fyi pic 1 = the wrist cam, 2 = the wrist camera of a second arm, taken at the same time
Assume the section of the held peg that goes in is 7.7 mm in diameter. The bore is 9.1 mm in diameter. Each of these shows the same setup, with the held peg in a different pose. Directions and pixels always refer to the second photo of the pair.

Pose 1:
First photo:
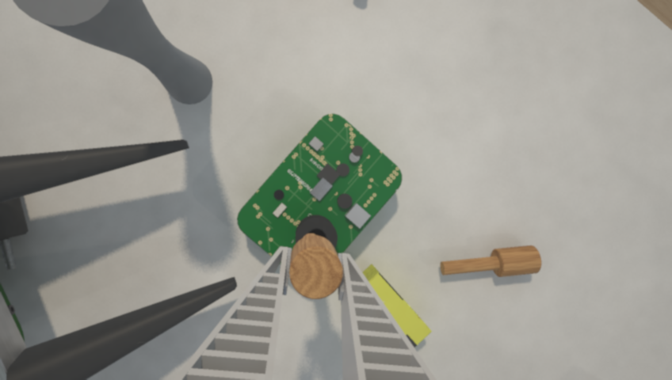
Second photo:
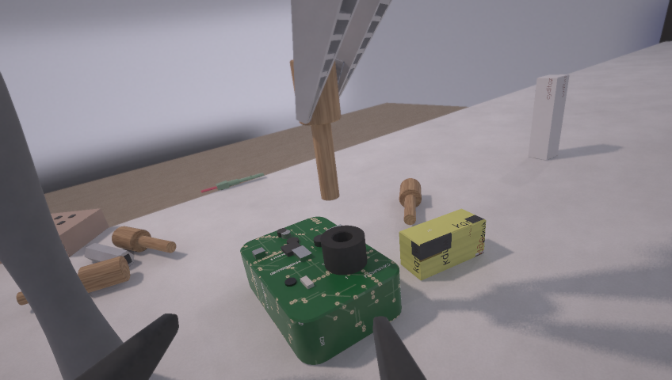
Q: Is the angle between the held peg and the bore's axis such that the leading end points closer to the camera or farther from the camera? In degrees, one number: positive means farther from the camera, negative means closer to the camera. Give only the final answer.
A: 0
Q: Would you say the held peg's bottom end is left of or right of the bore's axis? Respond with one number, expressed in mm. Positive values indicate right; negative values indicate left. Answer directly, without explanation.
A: -2.8
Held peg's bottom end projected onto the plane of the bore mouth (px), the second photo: (336, 240)
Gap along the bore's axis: 21.1 mm

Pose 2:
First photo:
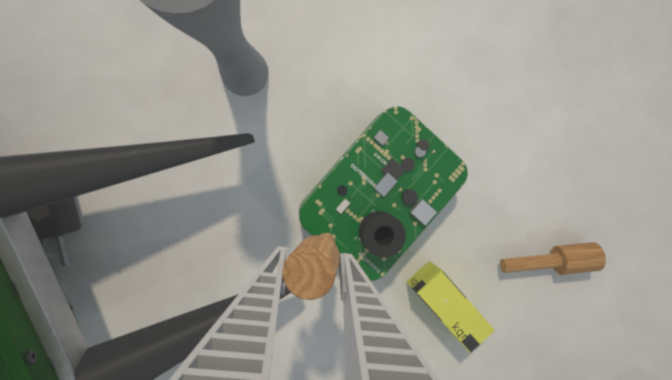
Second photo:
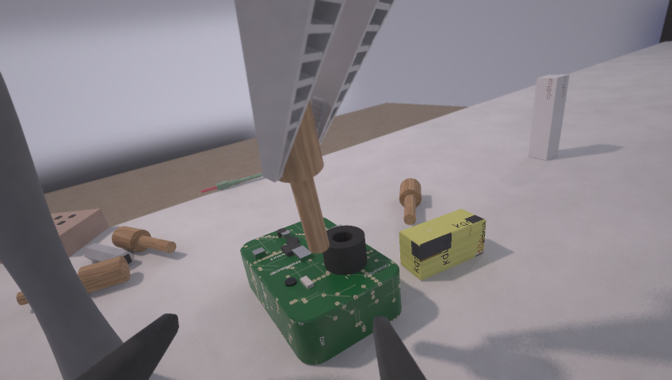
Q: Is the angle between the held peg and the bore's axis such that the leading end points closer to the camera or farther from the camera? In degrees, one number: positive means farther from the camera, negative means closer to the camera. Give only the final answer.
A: 9
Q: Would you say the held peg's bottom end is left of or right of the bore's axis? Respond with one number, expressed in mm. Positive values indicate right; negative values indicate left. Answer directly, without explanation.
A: -9.9
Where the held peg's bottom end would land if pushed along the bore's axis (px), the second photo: (323, 273)
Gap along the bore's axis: 12.2 mm
